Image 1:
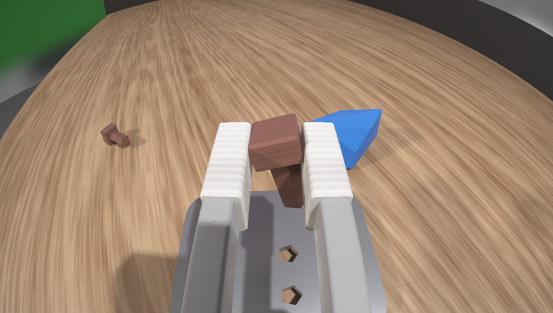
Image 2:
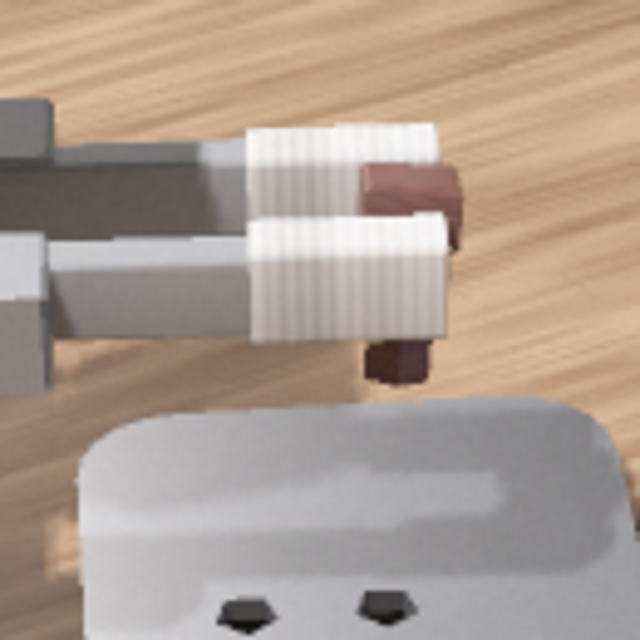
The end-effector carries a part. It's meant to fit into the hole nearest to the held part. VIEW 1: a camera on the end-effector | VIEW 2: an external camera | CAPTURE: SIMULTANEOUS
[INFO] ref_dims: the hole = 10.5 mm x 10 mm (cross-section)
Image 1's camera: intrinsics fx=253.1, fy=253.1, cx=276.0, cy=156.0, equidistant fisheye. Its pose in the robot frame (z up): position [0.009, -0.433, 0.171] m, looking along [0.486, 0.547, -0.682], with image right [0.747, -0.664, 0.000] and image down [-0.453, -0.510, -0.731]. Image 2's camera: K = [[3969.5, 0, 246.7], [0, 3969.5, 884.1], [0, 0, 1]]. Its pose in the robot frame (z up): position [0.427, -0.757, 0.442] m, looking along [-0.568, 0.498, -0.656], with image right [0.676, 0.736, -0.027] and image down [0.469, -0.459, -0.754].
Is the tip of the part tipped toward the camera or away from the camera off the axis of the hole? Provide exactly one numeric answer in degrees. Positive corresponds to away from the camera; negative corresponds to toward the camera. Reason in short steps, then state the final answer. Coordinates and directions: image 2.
If it were straight, the part would be seen about 56° from end-on
It's seen about 72° from end-on
Its upper end leans 72 - 56 = 16° away from the camera, so its tip points toward the camera
So: -16
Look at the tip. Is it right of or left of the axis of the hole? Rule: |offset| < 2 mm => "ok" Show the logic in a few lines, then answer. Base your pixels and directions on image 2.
Tip at (395, 376), hole at (386, 607)
Gap along the axis ≈ 45.8 mm
Pushed straight in, it lands at (395, 610)
Its miss has a component of 9.0 px right
Scale that way ≈ 6.1 px/mm
Offset = 9.0 / 6.1 = 1.5 mm
So: ok
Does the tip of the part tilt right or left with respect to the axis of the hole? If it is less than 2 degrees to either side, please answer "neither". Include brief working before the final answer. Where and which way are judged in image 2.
Tip at (395, 376)
30 mm back along its center line: (411, 189)
If it were straight, that would be at (394, 210)
The difference has a component of 16.5 px right
At about 6.57 px/mm, that's 16.5 / 6.57 = 2.5 mm
Its upper end leans asin(2.5 / 30) = 5° that way, so its tip points left
So: left
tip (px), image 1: (295, 199)
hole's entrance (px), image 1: (288, 253)
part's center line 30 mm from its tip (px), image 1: (273, 134)
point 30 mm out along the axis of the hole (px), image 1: (290, 224)
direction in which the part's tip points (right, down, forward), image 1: [0.27, 0.77, 0.58]
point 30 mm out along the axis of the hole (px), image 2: (386, 456)
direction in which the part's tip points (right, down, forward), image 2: [-0.06, 0.90, 0.43]
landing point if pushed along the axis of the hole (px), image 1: (290, 251)
